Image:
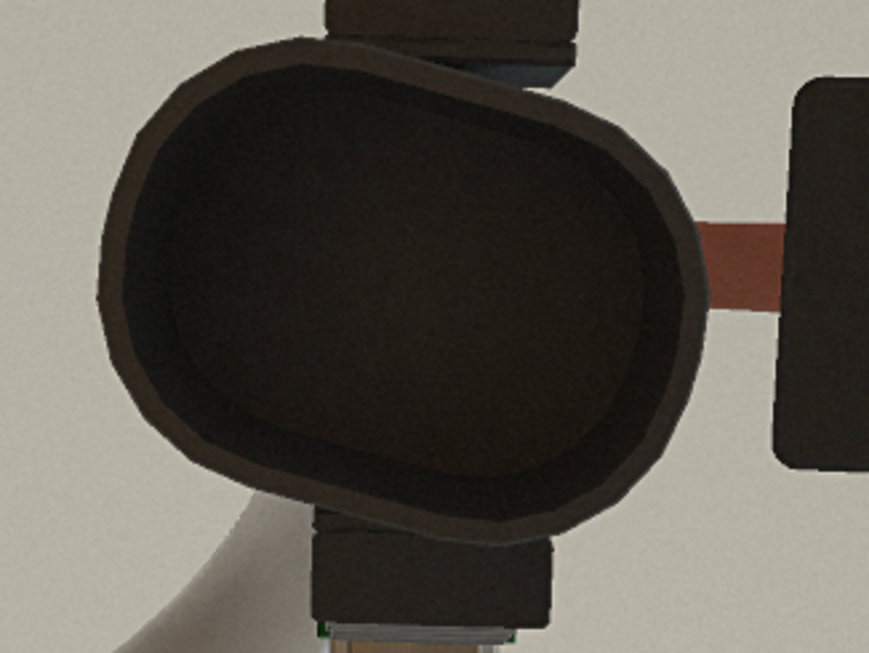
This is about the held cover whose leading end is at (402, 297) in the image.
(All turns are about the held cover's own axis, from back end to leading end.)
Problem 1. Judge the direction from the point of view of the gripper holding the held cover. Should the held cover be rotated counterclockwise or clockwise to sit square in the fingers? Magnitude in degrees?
Clockwise, 14°
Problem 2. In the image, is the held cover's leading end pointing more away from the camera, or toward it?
Toward
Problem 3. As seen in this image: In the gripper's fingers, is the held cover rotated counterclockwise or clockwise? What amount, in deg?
Clockwise, 14°
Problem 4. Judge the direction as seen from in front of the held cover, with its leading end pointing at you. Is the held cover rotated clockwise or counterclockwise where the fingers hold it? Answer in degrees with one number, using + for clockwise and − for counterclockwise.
+14
